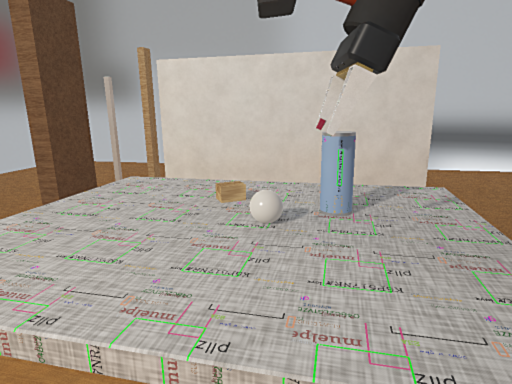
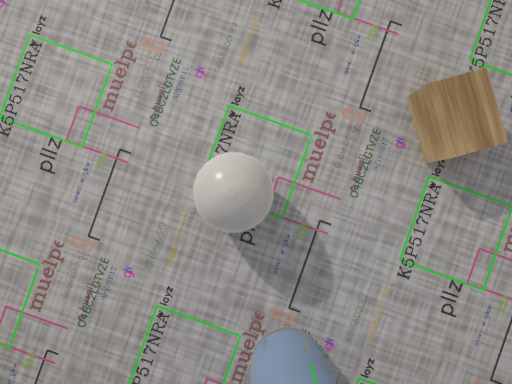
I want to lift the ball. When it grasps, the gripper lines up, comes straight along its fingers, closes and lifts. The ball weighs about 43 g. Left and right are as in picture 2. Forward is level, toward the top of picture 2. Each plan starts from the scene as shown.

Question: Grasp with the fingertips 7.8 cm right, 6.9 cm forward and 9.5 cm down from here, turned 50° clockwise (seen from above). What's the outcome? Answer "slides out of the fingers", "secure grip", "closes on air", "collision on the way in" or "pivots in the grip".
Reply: slides out of the fingers

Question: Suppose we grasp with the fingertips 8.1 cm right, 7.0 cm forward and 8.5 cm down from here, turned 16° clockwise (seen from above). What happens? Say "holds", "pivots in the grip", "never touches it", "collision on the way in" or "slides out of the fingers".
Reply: never touches it

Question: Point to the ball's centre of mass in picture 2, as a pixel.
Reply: (233, 192)

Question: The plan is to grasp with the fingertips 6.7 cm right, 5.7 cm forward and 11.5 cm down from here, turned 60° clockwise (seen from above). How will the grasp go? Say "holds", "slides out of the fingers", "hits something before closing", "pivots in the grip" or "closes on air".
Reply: holds

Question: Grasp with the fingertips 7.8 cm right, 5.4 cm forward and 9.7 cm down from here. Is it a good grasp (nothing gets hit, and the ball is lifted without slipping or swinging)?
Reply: No.

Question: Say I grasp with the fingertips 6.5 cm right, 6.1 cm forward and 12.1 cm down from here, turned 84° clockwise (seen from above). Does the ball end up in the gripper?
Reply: Yes.

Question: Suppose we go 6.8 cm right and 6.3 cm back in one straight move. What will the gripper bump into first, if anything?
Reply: Nothing

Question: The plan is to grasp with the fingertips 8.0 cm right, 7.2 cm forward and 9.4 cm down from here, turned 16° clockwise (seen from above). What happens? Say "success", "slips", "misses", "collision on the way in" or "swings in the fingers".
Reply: slips

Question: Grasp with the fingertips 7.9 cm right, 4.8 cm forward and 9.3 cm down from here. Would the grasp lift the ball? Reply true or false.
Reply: false

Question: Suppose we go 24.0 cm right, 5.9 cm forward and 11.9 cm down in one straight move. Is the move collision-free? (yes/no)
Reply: yes

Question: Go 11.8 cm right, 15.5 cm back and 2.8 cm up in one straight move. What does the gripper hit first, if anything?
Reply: Nothing

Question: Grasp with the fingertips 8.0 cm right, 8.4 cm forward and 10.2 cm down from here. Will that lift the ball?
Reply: No.
